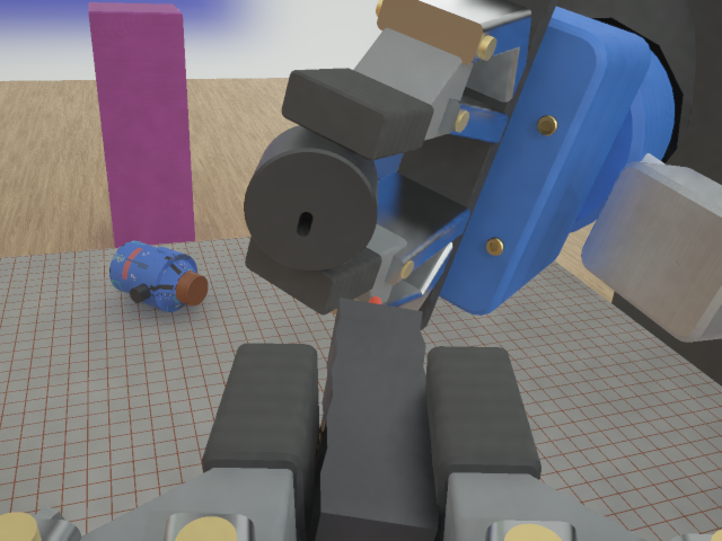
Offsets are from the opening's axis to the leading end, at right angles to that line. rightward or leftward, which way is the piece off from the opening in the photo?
rightward
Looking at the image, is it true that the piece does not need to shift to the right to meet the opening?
Yes
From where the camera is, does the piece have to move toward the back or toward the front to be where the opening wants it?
front
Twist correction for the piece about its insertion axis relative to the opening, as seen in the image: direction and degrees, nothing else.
clockwise 6°
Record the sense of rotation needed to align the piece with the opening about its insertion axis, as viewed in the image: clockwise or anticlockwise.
clockwise
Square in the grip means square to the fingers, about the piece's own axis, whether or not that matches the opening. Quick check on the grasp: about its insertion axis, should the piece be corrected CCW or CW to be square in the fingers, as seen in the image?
CCW
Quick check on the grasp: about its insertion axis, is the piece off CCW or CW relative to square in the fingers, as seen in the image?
CW
